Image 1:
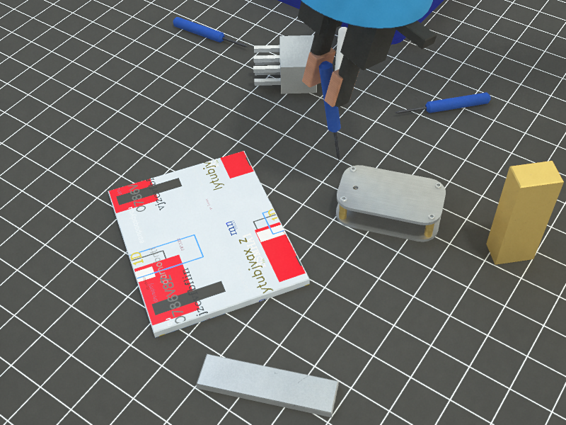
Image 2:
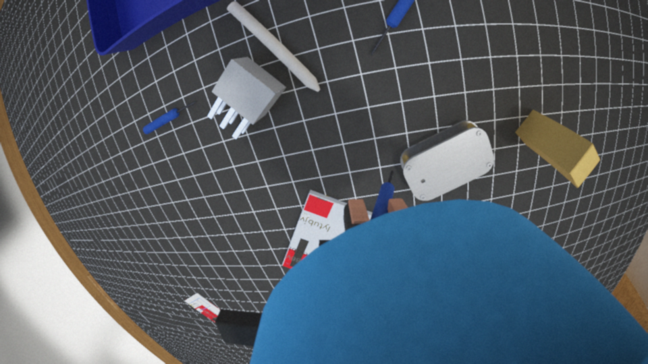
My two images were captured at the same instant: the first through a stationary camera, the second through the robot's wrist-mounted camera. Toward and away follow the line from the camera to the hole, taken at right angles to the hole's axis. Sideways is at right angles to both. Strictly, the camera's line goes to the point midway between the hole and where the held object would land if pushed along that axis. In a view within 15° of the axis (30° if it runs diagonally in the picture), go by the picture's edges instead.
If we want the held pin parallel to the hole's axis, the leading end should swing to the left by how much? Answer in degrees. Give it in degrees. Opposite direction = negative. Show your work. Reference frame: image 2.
Leading end at (392, 170)
50 mm back along its center line: (381, 211)
If it were straight, that would be at (401, 214)
The difference has a component of 18.4 px to the left
At about 1.94 px/mm, that's 18.4 / 1.94 = 9.5 mm
Its tail end leans asin(9.5 / 50) = 11° that way, so its leading end points to the right
=> +11

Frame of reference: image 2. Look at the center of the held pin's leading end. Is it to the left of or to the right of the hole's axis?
Left

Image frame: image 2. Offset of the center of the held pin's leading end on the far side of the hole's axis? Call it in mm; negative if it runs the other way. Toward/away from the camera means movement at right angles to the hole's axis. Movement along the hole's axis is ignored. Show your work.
Image 2: leading end at (392, 170), hole at (423, 181)
Image 1: leading end at (338, 160), hole at (355, 187)
Let g be the gap along the axis, d the offset away from image 2's camera, and s the offset to the right in image 2
s ≈ -18.1 mm
In image 2 it looks -14.7 mm out along the axis: 0.52 g + 0.85 d + 0.08 s = -14.7
In image 1 it looks 17.0 mm out along the axis: 0.67 g - 0.71 d - 0.23 s = 17.0
Solving: g = 1.6 mm, d = -16.6 mm
=> -16.6

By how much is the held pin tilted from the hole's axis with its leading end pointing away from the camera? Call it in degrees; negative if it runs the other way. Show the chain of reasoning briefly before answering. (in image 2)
Leading end at (392, 170)
50 mm back along its center line: (381, 211)
If it were straight, that would be at (401, 214)
The difference has a component of 7.2 px nearer to the camera
At about 1.58 px/mm, that's 7.2 / 1.58 = 4.6 mm
Its tail end leans asin(4.6 / 50) = 5° that way, so its leading end points further from the camera
=> +5
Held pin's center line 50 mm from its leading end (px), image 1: (329, 94)
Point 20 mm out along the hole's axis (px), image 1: (357, 165)
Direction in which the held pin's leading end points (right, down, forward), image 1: [0.16, 0.75, 0.64]
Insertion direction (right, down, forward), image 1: [0.03, 0.64, 0.77]
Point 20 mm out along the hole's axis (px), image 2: (429, 196)
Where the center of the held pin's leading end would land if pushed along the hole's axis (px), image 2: (392, 169)
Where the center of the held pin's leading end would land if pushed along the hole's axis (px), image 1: (338, 161)

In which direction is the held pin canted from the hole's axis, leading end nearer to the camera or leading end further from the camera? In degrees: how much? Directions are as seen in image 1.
Nearer, 9°

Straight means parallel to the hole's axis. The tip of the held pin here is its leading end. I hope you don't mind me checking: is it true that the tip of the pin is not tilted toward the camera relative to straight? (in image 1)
No
